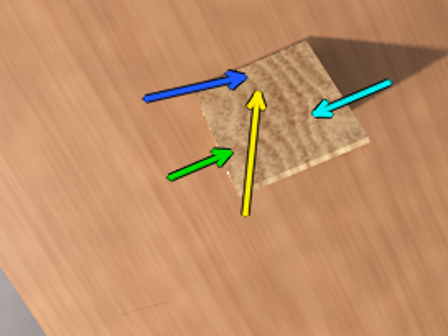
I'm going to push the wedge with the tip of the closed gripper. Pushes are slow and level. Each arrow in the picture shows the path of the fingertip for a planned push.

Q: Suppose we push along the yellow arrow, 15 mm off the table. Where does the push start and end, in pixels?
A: From [245, 214] to [257, 93]

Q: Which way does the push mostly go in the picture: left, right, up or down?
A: up

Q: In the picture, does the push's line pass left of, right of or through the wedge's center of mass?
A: Left of it

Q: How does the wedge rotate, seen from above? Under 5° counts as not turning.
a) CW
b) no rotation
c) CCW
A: a
